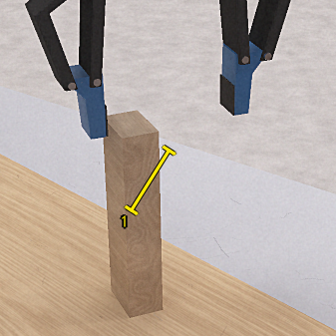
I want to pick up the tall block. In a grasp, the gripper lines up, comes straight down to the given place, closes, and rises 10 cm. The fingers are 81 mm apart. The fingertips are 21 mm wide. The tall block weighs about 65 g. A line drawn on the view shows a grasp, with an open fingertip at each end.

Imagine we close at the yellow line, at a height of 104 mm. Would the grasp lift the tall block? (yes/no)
no
